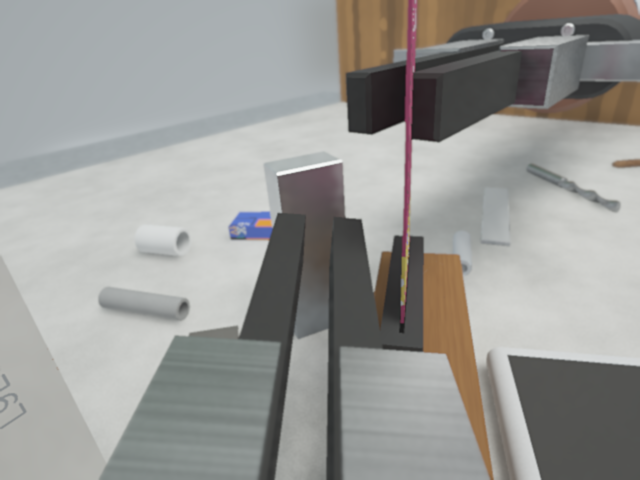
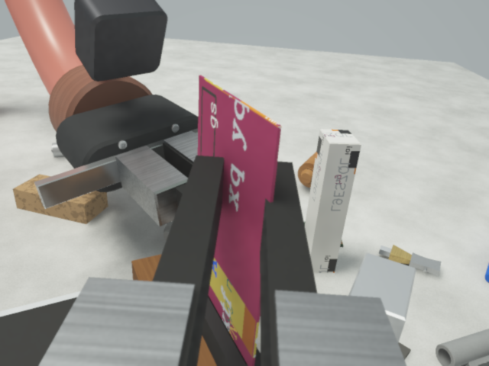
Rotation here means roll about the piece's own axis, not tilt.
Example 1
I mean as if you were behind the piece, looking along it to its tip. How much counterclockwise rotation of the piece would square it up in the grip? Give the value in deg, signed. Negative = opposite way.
-28
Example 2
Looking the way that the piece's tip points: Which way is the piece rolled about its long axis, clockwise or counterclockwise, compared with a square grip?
Counterclockwise
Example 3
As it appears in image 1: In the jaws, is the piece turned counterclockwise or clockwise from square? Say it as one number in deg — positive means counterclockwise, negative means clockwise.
28
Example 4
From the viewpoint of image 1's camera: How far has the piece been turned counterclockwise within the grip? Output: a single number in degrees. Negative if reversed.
28
